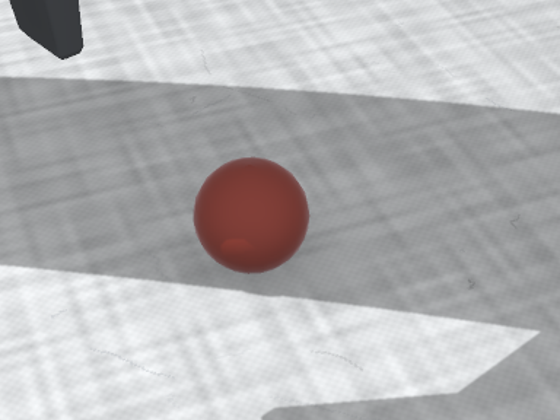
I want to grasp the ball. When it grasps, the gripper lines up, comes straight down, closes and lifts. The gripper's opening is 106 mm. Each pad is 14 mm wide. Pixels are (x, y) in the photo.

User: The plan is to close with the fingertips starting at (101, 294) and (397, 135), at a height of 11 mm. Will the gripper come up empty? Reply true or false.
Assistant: false
